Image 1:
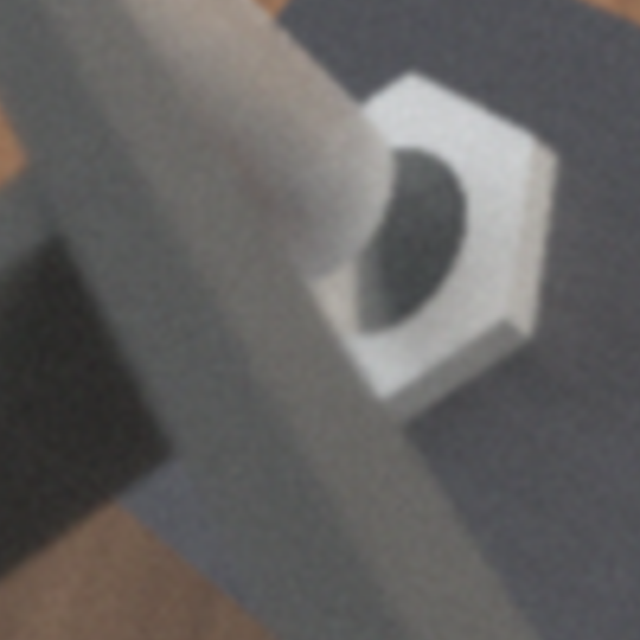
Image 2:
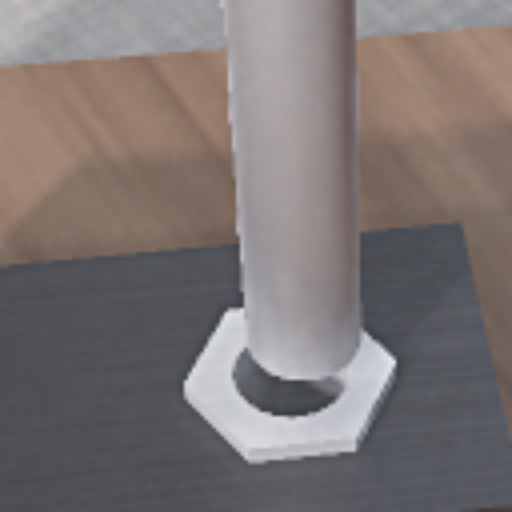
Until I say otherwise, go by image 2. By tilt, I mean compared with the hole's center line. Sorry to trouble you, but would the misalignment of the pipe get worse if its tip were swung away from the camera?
Yes

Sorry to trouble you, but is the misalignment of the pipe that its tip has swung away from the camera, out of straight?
Yes

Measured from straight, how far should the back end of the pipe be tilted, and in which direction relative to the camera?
2°, away from the camera

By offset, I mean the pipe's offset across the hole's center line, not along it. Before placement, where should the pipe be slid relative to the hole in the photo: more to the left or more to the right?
It should be slid more to the left.

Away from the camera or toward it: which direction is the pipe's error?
Away from the camera.

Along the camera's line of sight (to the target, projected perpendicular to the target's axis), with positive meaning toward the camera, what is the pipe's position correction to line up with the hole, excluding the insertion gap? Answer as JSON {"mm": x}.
{"mm": 1}
